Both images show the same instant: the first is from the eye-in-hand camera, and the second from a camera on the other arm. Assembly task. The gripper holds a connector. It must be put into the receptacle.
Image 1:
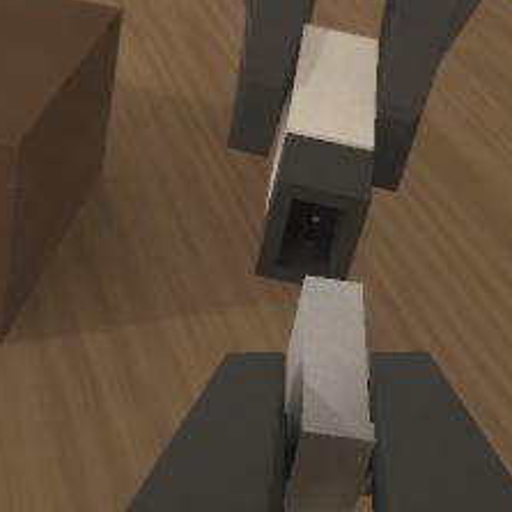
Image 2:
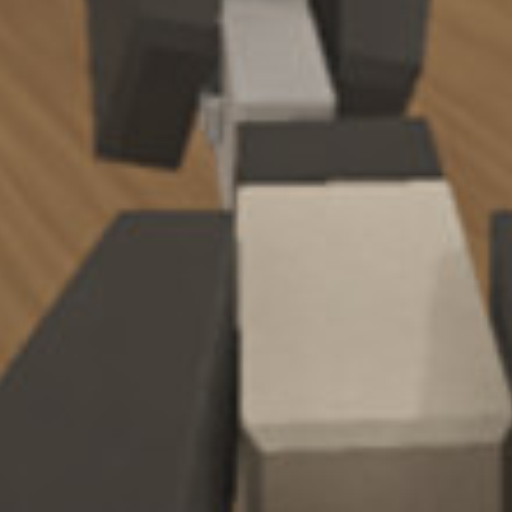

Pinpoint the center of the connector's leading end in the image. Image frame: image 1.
(324, 314)
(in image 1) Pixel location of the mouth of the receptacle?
(311, 239)
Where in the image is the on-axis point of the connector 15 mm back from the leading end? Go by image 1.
(325, 420)
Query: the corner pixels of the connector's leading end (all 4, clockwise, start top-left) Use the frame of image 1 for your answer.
(305, 273), (362, 282), (342, 353), (288, 345)
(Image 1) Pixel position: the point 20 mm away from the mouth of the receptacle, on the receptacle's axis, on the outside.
(296, 368)
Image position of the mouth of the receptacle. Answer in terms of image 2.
(331, 252)
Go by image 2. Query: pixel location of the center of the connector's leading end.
(282, 184)
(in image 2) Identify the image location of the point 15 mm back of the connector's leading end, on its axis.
(264, 94)
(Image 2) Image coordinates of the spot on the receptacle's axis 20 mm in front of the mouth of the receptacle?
(316, 136)
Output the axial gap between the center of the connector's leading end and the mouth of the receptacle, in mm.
12
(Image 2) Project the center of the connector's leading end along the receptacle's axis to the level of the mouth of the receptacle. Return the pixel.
(289, 255)
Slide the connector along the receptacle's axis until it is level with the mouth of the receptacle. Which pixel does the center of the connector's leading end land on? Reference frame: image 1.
(331, 244)
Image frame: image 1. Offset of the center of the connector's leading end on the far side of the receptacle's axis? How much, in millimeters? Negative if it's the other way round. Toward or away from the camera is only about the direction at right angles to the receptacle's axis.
0
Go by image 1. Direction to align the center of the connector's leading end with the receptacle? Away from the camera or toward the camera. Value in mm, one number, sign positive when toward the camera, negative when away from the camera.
0
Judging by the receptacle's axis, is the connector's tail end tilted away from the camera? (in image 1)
no
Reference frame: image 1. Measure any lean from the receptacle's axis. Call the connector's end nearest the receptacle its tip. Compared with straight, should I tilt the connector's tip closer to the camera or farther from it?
Closer to the camera.
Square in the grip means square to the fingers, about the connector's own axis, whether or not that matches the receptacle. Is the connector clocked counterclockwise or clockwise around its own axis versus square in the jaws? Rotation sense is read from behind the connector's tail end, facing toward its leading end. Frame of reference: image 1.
clockwise
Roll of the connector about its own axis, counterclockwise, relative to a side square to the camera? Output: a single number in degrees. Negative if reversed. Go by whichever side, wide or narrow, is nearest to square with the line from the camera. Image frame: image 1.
-11.1
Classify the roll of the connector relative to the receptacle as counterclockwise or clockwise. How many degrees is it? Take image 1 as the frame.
1.5° counterclockwise
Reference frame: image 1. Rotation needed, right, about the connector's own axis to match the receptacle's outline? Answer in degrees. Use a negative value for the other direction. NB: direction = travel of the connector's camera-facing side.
+1.5
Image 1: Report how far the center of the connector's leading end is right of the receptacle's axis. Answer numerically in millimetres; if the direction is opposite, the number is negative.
+3
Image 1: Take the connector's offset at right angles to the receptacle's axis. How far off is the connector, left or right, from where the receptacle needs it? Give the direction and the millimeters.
3 mm right
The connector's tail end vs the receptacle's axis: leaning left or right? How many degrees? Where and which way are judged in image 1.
4.0° right
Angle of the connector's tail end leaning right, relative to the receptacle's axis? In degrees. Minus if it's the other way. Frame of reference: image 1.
+4.0
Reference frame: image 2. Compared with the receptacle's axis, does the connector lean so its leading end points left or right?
right
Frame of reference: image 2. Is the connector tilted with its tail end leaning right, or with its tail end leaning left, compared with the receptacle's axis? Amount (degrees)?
3.0° left
